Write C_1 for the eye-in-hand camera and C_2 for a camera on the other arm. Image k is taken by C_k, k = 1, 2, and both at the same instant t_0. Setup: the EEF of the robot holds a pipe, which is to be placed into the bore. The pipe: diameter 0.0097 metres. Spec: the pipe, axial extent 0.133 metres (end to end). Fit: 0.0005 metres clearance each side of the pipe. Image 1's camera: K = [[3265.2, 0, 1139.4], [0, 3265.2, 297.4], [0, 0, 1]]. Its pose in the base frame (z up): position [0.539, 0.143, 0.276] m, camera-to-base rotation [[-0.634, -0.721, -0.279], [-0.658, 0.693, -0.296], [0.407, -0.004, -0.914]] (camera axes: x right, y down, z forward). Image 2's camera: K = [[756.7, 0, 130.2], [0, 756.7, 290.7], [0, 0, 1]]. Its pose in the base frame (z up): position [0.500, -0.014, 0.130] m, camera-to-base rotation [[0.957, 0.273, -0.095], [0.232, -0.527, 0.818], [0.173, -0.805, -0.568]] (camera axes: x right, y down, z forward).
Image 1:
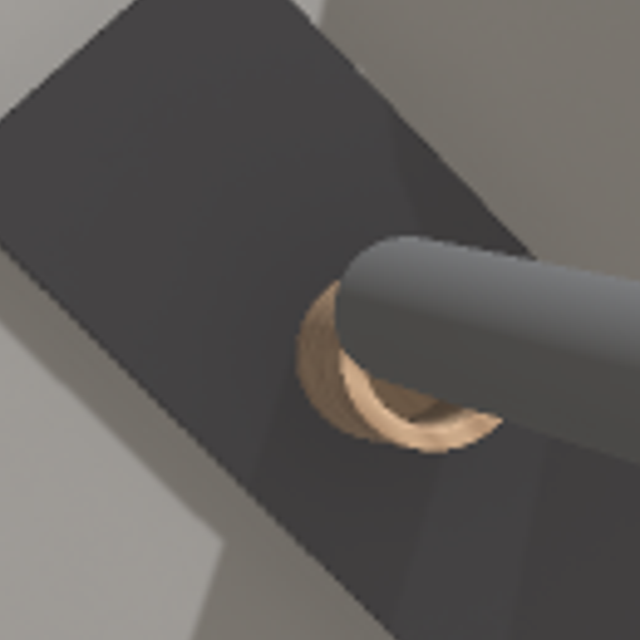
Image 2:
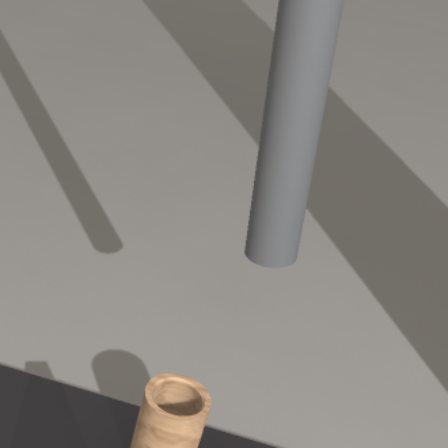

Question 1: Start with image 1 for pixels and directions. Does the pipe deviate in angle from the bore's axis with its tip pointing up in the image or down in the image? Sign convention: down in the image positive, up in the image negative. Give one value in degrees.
-5
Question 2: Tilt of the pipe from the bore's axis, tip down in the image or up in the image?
up
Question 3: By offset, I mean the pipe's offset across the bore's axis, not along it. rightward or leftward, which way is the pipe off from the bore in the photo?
leftward
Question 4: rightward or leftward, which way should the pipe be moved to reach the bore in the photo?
rightward
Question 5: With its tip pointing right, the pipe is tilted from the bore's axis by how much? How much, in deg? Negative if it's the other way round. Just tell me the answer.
-7
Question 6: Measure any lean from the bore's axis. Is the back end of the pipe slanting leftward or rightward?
It slants rightward.
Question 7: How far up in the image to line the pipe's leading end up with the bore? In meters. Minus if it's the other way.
-0.0036
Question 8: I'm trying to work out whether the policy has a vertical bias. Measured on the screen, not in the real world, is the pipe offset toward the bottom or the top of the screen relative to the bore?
Top
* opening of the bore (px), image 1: (435, 357)
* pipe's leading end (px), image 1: (406, 310)
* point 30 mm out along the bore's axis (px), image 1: (527, 362)
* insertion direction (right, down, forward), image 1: [-0.41, 0.00, 0.91]
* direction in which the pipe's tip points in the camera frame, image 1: [-0.51, -0.08, 0.86]
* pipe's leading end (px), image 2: (270, 254)
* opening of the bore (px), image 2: (178, 396)
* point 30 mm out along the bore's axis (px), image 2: (211, 280)
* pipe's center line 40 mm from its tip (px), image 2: (305, 37)
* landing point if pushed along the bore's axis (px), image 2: (223, 395)
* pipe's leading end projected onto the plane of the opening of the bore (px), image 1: (309, 310)
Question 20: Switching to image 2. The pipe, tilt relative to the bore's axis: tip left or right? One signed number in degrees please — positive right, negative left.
8
